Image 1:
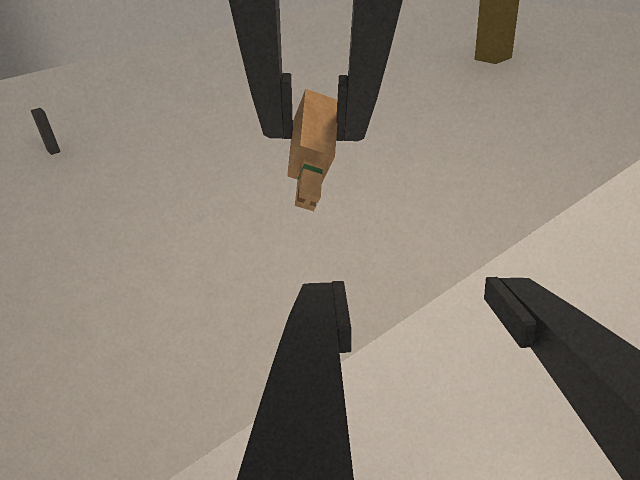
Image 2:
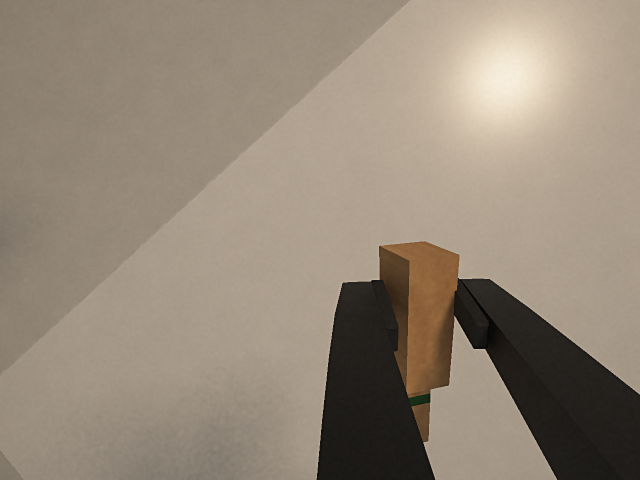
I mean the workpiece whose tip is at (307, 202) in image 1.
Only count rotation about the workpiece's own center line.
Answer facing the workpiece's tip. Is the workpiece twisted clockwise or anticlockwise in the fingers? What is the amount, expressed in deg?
19° clockwise

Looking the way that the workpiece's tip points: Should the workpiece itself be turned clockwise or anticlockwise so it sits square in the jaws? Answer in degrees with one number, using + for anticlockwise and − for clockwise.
-19
